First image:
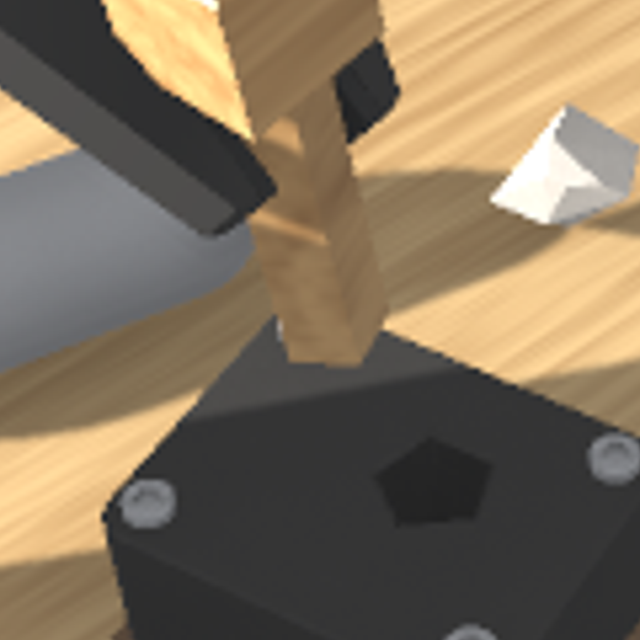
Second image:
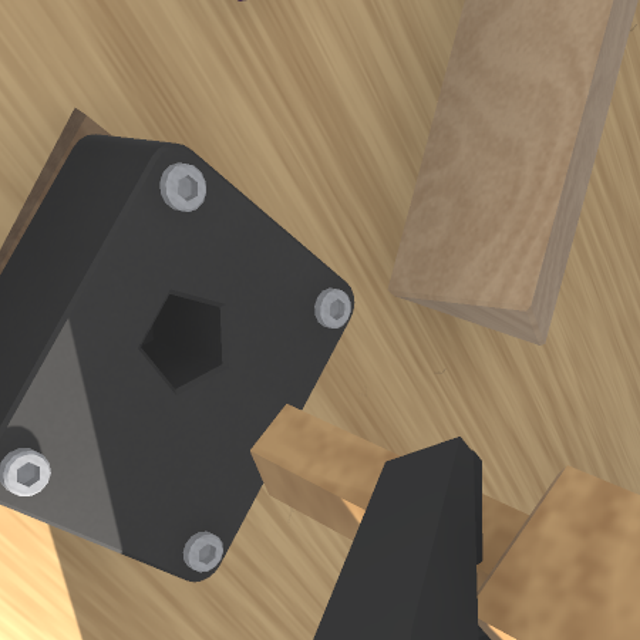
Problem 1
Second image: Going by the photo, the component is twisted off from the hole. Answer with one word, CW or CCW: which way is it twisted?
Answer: CW

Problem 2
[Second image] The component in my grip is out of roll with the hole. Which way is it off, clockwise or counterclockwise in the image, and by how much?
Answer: Clockwise, by 11°.

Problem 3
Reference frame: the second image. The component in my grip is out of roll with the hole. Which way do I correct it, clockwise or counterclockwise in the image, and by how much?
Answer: Counterclockwise, by 11°.

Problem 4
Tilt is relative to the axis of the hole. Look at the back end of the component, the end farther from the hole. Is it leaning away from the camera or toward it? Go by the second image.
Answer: Away

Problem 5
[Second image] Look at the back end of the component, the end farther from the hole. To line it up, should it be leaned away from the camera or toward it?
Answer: Toward it

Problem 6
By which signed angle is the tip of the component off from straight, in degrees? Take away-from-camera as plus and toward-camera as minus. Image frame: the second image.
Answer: -4°

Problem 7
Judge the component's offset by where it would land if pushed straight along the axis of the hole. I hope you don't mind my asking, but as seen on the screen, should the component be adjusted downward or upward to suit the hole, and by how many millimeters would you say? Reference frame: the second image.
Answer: Upward, 9.4 mm

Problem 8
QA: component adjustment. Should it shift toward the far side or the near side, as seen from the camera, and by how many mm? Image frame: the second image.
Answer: Near side, 2.8 mm

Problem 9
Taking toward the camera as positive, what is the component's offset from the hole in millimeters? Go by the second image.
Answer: -2.8 mm

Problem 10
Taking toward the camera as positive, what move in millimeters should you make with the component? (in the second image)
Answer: 2.8 mm

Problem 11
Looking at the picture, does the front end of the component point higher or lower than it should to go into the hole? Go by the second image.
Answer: higher

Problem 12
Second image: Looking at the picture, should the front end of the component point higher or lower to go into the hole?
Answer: lower

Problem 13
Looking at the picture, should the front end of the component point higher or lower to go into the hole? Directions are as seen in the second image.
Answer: lower
